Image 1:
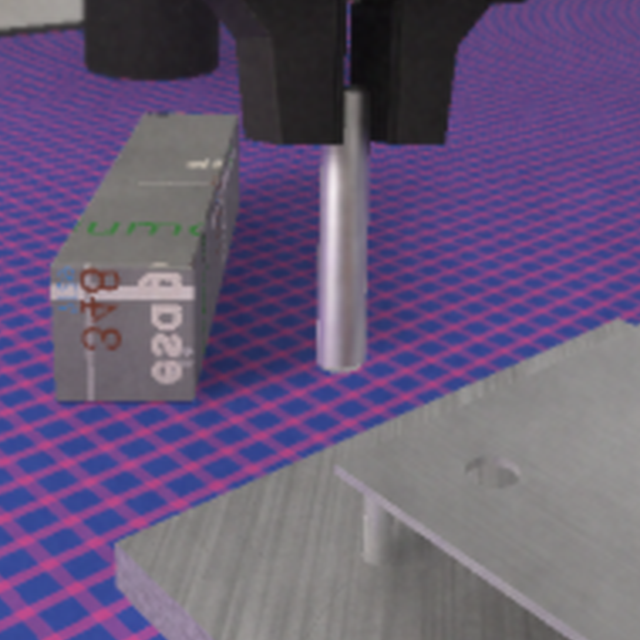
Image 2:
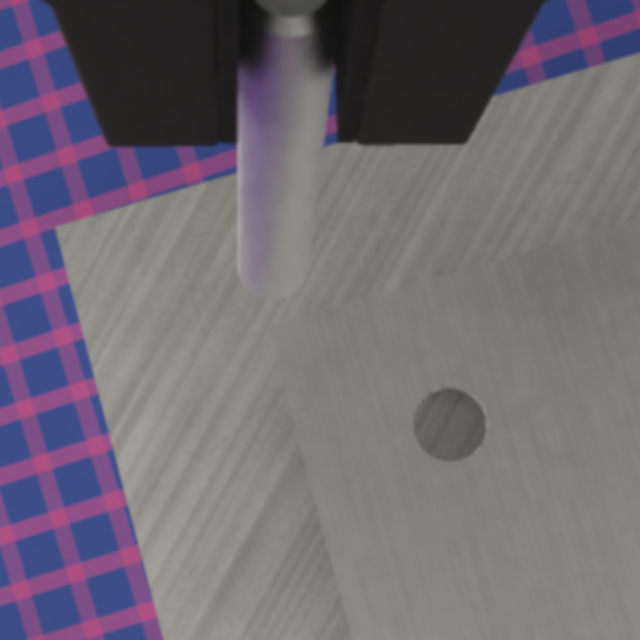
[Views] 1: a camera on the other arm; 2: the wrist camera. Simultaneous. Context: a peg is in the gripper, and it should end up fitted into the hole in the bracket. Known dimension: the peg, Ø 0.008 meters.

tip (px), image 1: (340, 367)
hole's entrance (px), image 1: (493, 471)
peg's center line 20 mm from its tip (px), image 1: (343, 248)
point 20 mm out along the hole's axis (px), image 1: (502, 365)
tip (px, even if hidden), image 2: (272, 270)
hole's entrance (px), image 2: (450, 424)
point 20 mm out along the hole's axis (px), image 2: (468, 402)
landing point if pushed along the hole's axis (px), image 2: (279, 302)
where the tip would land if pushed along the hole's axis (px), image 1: (337, 453)
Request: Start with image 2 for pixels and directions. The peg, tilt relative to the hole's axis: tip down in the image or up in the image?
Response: down
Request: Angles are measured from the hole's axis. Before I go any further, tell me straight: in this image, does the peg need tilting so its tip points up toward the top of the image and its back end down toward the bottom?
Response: Yes
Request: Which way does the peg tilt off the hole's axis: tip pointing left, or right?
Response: left
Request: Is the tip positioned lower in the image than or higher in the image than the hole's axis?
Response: higher
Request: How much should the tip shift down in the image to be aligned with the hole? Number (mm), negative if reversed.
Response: 16
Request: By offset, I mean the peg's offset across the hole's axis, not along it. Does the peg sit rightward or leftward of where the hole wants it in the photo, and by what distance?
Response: Leftward, 22 mm
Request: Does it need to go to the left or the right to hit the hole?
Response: right
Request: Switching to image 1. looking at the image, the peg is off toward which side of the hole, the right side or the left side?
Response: the left side
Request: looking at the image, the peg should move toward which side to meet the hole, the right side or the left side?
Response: the right side
